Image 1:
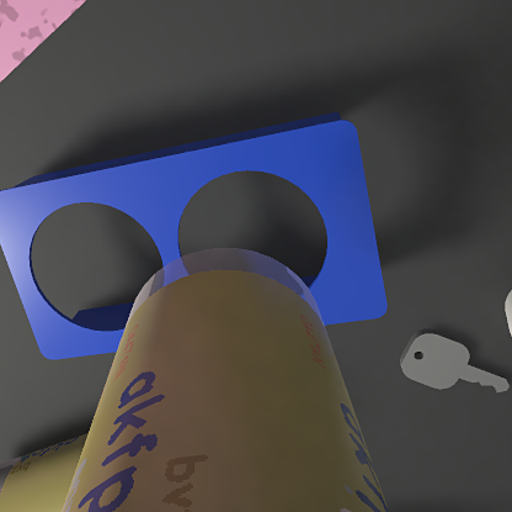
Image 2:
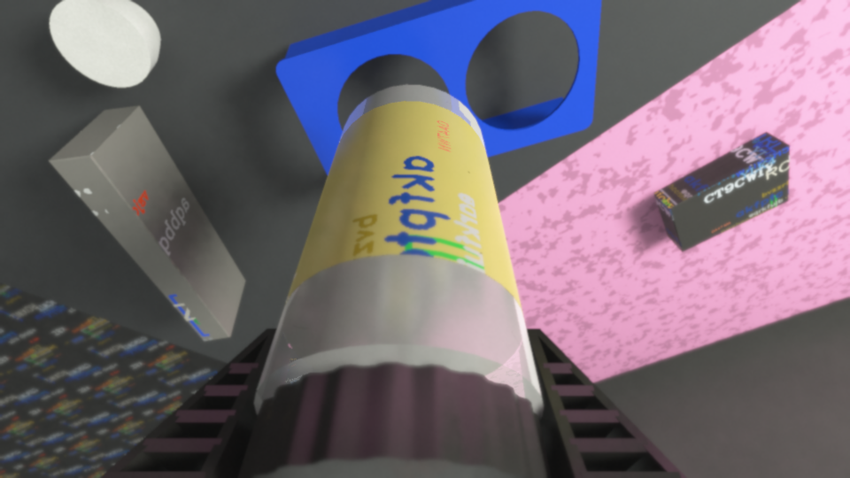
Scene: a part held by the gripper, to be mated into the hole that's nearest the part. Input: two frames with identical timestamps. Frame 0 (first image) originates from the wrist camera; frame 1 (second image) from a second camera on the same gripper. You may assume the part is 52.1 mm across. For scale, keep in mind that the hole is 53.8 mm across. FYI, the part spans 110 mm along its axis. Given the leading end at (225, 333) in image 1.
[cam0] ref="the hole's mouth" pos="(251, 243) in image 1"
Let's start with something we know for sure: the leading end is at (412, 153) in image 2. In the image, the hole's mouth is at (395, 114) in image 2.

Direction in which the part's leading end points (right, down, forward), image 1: [0.00, -0.27, 0.96]
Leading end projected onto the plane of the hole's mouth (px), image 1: (243, 258)
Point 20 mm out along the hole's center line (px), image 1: (245, 268)
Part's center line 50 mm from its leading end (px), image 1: (225, 497)
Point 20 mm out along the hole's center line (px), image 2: (399, 134)
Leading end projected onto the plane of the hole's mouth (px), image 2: (400, 101)
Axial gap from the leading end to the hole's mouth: 47.0 mm
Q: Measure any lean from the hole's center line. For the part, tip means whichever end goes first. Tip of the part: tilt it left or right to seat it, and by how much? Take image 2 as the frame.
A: Left by 8°
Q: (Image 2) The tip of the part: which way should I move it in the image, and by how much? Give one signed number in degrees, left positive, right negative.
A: 8°
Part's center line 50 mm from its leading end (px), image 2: (408, 247)
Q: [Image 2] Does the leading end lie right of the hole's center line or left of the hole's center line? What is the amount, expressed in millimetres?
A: Right, 3.5 mm
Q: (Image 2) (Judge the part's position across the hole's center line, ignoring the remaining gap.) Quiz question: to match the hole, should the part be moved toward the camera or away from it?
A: Away from it
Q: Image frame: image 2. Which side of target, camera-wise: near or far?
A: Near.
